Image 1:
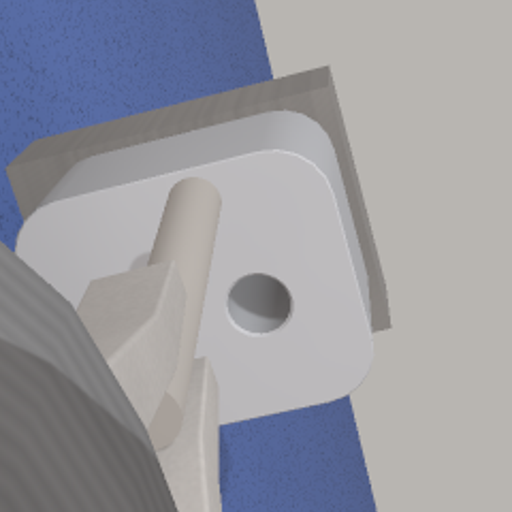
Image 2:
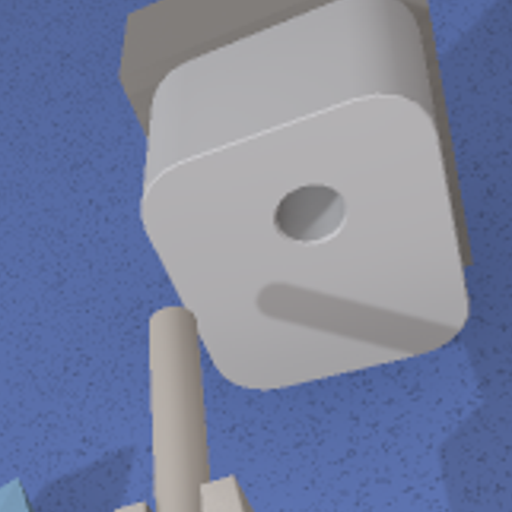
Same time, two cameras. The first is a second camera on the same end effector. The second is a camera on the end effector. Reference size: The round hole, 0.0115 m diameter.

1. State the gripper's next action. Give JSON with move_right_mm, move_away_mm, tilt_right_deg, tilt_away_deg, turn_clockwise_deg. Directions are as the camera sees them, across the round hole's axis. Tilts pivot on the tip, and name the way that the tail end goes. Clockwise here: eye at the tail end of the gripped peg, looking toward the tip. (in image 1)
{"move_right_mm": 15.1, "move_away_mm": 21.2, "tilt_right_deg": -3, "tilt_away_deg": -5, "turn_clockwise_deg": 0}

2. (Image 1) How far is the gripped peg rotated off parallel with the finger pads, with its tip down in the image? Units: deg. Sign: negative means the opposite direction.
1

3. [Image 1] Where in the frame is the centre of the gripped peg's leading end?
(194, 202)

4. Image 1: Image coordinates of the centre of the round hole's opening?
(258, 305)

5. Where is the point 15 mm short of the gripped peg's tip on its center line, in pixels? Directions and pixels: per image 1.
(184, 242)

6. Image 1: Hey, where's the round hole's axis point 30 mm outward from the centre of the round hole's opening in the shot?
(244, 385)

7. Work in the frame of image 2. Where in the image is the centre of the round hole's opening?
(310, 216)

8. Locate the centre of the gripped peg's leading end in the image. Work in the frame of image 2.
(172, 325)

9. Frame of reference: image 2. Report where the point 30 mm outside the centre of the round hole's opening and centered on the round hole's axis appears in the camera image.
(317, 341)

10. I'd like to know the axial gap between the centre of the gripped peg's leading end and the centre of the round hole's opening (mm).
14.5

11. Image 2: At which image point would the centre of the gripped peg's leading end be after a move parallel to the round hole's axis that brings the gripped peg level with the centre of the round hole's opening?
(176, 270)

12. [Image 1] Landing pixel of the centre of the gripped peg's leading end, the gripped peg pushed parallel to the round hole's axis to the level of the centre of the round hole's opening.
(205, 176)
